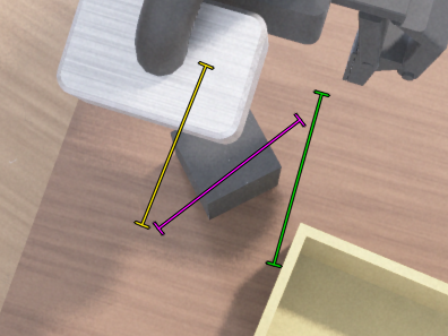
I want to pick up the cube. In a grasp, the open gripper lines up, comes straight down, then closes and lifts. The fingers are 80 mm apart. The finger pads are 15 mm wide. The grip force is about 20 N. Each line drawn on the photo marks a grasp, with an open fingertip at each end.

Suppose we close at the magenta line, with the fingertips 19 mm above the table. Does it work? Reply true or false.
true
